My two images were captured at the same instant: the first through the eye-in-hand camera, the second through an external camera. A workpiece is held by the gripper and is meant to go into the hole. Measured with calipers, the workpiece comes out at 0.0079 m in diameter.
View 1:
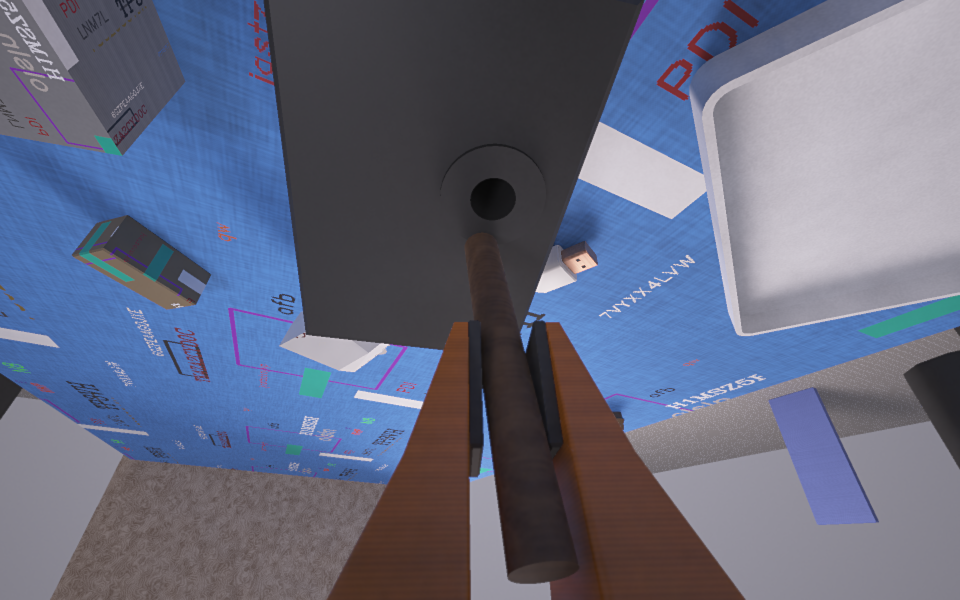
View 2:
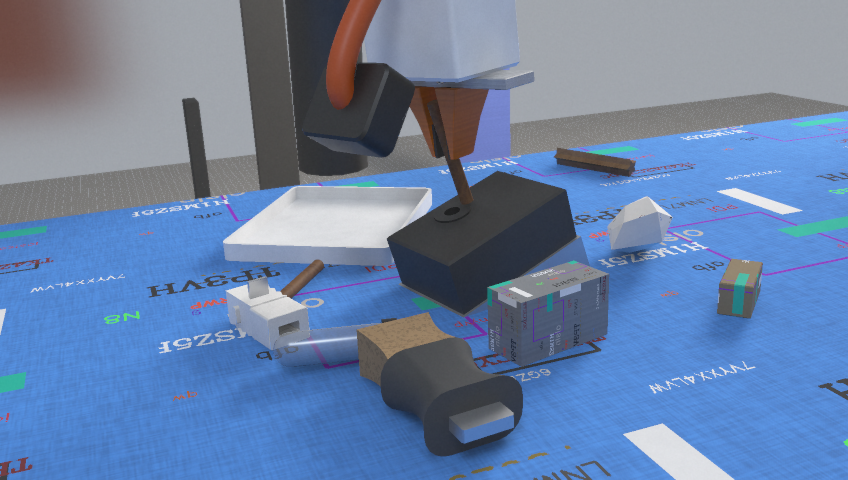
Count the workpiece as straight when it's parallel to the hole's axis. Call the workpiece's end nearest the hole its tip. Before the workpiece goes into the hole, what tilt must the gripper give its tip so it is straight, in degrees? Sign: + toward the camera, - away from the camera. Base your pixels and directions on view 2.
-3°
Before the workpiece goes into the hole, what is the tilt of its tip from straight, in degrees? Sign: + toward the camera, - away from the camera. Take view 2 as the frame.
+3°
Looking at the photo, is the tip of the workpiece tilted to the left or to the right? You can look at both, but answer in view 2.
To the right.
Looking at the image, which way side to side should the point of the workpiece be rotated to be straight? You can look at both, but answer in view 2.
Left
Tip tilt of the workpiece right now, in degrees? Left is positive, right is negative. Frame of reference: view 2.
-2°
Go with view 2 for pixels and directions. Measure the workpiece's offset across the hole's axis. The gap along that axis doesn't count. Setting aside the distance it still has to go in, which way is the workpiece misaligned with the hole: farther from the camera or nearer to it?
Farther
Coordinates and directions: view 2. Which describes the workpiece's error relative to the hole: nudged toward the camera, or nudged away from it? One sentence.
It's nudged away from the camera.
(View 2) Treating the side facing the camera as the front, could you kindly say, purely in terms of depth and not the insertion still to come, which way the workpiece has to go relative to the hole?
Toward the front
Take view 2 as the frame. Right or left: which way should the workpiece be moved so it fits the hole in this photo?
left
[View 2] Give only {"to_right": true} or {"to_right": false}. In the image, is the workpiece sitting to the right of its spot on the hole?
{"to_right": true}
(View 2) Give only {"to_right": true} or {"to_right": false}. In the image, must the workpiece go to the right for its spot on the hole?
{"to_right": false}
